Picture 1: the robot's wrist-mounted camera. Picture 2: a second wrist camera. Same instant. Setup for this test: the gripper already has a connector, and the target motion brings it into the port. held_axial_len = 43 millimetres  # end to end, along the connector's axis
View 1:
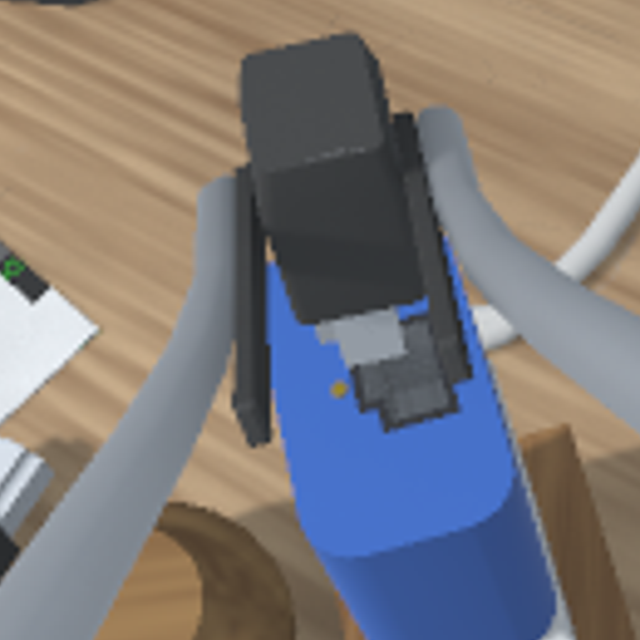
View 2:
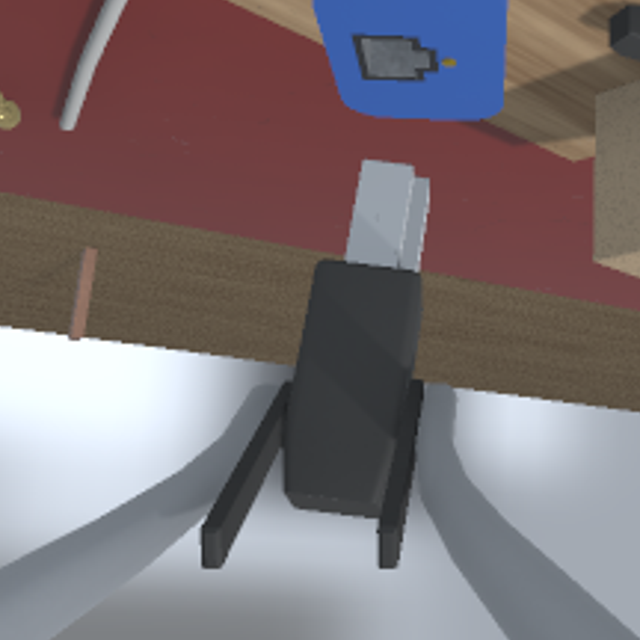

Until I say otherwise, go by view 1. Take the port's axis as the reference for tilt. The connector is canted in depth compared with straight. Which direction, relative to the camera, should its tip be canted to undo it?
Toward the camera

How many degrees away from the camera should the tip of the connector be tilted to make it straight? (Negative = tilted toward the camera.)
-6°

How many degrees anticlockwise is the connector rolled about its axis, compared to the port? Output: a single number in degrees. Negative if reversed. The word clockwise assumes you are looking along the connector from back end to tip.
-2

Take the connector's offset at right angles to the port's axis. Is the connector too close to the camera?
Yes.

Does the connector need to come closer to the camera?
No.

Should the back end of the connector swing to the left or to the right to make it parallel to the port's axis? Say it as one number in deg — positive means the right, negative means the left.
-4

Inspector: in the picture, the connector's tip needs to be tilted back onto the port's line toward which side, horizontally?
Right
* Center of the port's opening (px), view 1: (408, 370)
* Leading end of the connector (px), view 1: (366, 314)
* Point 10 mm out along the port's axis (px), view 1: (392, 328)
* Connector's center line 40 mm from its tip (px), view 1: (315, 120)
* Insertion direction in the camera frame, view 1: [0.24, 0.54, 0.81]
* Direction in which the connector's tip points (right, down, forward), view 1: [0.15, 0.48, 0.86]
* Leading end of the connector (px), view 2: (389, 180)
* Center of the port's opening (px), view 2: (389, 58)
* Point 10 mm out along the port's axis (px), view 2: (384, 123)
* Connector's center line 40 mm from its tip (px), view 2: (339, 478)
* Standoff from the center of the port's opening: 19.5 mm
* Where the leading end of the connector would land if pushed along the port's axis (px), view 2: (399, 49)
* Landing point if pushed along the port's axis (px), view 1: (400, 396)

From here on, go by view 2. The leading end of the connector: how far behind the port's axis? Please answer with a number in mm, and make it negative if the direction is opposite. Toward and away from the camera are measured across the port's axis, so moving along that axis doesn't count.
-3.3

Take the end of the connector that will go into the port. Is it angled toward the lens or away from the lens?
Away from the lens

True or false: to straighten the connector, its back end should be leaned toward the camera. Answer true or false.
false
